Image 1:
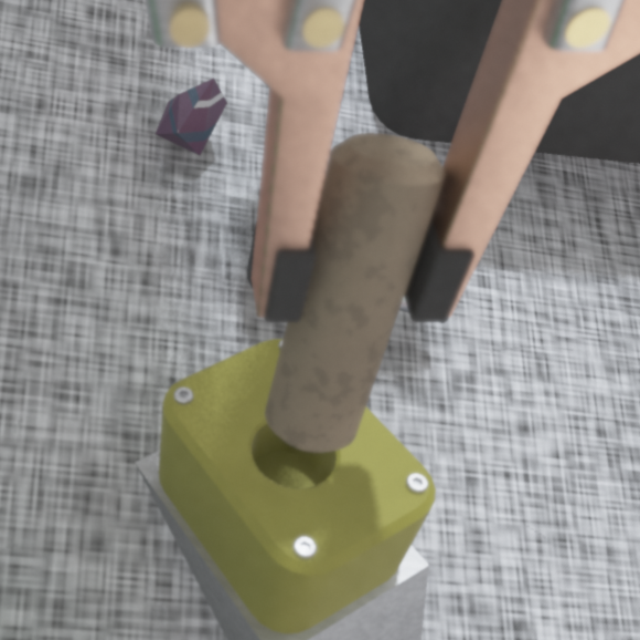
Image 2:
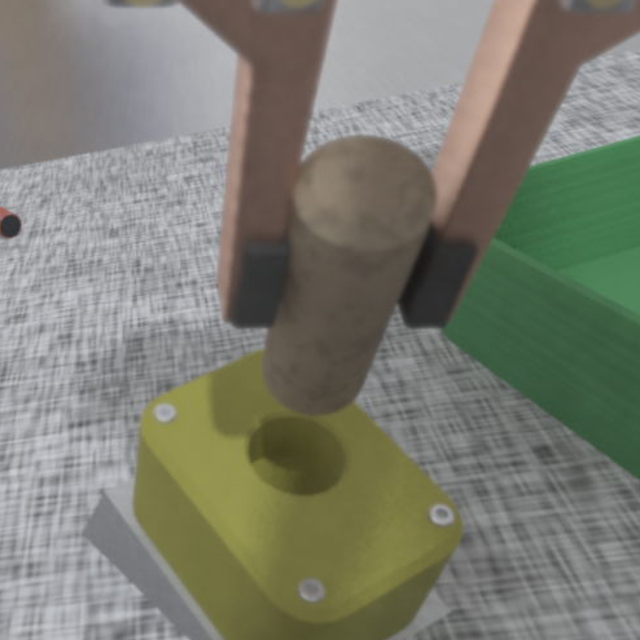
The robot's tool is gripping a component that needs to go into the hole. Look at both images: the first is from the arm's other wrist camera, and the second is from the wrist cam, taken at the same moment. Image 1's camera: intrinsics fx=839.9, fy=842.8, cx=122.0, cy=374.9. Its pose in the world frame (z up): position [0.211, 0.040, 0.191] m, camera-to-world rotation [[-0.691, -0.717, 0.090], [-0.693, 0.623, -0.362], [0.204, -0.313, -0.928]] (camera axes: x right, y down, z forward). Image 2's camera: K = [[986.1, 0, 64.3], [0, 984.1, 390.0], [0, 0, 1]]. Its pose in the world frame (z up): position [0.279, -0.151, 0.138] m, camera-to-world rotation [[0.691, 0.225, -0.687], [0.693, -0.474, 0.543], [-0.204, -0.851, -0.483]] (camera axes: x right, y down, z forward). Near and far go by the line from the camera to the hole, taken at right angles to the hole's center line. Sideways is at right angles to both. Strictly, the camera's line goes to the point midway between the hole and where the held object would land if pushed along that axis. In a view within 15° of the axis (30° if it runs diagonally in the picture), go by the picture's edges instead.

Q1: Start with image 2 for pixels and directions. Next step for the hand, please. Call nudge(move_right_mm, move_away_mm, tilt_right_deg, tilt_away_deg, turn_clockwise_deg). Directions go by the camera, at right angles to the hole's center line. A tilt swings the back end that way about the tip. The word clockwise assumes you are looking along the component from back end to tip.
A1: nudge(1.5, -5.2, 0, 16, 0)
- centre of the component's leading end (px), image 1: (308, 429)
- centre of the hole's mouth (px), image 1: (294, 450)
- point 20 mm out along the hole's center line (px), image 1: (311, 387)
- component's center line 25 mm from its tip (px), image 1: (342, 312)
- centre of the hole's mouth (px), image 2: (297, 452)
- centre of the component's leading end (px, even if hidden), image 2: (311, 374)
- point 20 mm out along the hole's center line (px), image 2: (320, 378)
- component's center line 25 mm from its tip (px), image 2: (333, 299)
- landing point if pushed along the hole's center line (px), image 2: (295, 427)
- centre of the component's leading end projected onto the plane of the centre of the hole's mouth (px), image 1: (295, 473)
